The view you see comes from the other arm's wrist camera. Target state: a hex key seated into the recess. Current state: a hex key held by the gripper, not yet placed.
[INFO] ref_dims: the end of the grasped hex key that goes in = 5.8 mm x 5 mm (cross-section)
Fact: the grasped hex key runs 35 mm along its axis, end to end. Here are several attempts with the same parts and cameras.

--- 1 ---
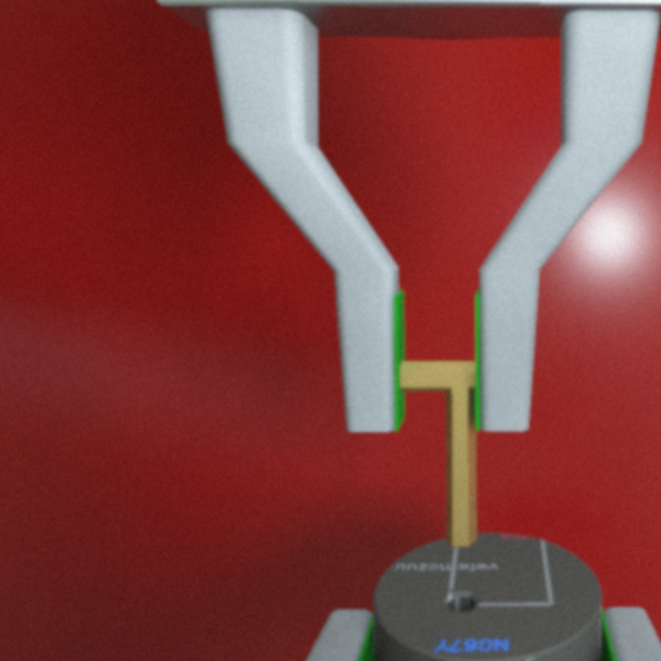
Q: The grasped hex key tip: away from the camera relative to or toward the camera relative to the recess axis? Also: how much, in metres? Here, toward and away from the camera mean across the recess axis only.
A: 0.000 m
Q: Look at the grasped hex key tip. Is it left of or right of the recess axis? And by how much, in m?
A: 0.000 m
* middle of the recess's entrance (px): [461, 601]
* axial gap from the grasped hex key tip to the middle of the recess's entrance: 0.012 m

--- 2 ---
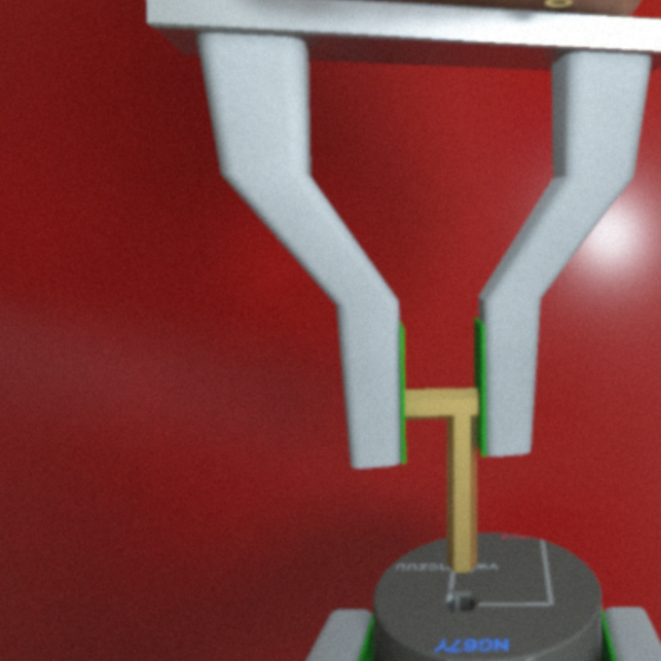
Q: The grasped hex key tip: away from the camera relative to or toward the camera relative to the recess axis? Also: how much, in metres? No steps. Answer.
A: away, 0.002 m
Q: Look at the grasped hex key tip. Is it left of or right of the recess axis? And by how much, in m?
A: 0.000 m
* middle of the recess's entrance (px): [461, 601]
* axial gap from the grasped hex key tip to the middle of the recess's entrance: 0.006 m

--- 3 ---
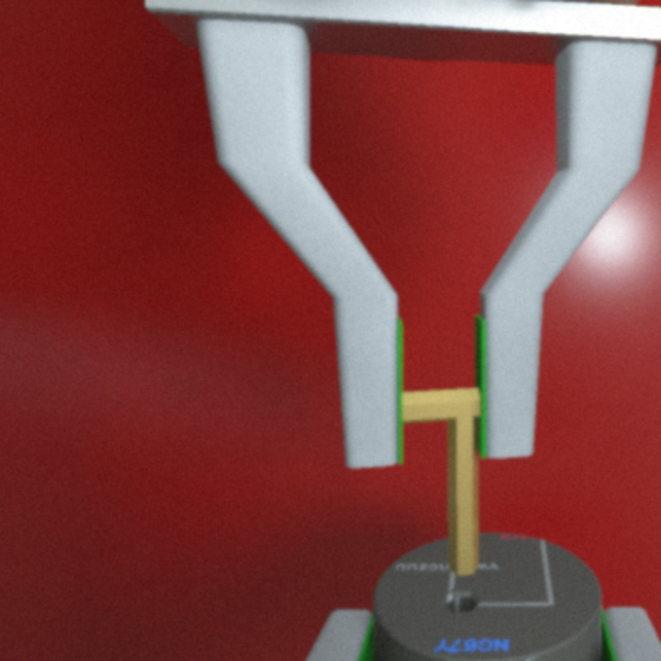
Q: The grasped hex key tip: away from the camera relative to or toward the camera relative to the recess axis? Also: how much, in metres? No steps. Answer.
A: toward, 0.002 m
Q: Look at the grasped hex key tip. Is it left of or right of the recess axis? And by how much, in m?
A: 0.000 m
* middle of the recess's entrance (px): [461, 601]
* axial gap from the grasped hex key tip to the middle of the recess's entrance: 0.007 m

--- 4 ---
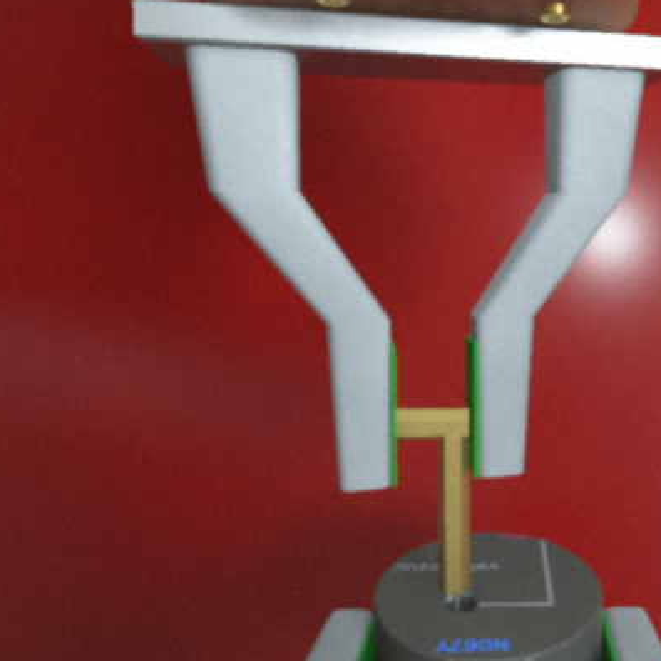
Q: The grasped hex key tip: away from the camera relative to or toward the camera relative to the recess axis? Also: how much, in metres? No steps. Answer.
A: toward, 0.001 m
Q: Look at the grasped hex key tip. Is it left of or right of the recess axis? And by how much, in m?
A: left, 0.001 m
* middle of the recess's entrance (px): [461, 601]
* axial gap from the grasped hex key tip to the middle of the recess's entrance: 0.003 m

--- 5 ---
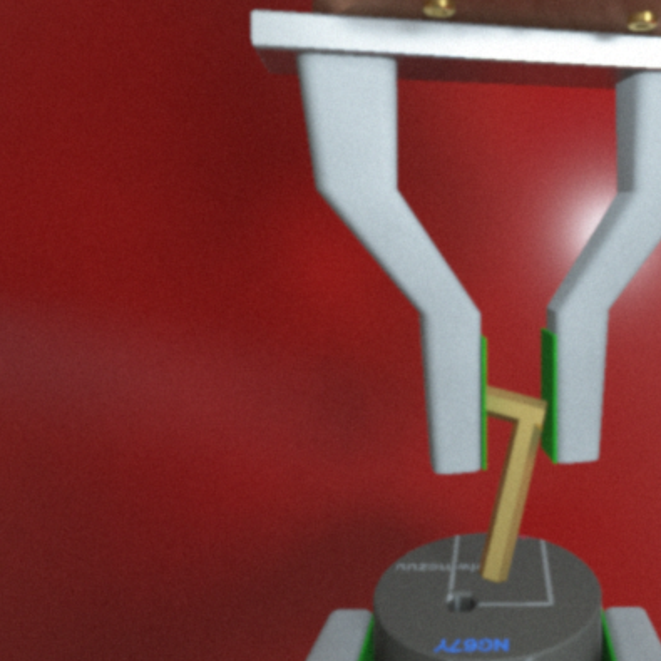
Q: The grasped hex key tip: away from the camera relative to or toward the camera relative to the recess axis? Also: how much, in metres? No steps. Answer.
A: 0.000 m
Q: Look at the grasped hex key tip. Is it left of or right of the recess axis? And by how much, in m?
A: right, 0.006 m
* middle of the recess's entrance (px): [461, 601]
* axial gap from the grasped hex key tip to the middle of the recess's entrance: 0.004 m

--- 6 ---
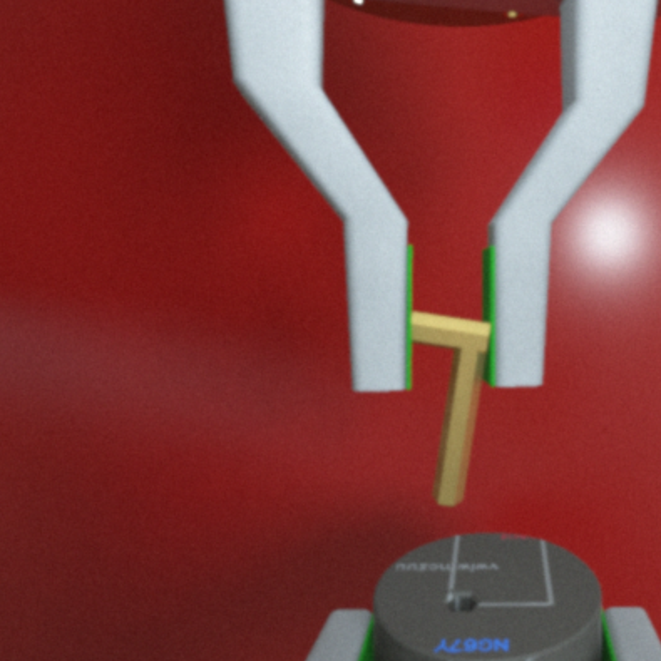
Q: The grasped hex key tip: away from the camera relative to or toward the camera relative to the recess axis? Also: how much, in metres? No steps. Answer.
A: toward, 0.002 m
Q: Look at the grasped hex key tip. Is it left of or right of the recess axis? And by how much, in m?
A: left, 0.003 m
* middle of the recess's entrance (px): [461, 601]
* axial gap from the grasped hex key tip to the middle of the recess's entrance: 0.021 m

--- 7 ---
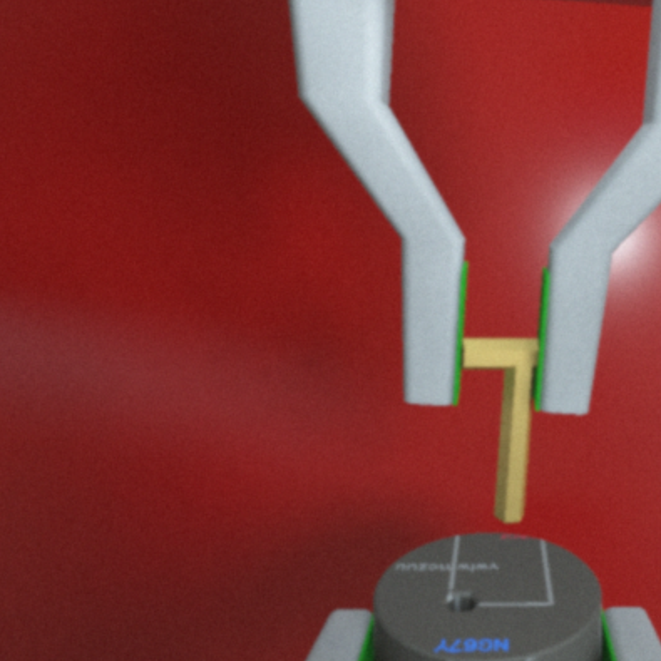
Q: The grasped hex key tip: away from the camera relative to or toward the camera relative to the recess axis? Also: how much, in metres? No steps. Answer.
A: 0.000 m
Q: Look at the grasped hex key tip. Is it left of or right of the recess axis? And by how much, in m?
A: right, 0.009 m
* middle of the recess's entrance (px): [461, 601]
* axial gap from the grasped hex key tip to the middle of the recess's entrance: 0.017 m

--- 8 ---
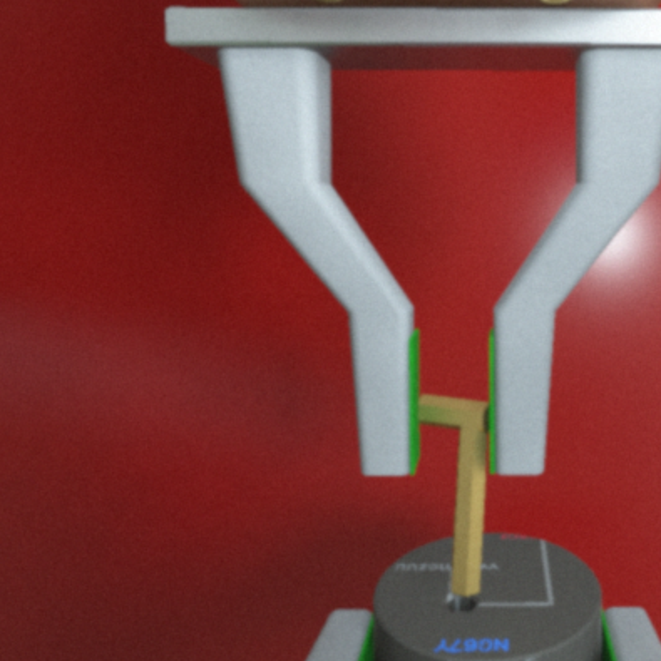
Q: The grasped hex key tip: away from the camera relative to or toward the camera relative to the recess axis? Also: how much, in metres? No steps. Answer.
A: toward, 0.004 m
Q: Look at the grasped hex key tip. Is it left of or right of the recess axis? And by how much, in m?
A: right, 0.001 m
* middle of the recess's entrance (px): [461, 601]
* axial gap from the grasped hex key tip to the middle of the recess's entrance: 0.005 m
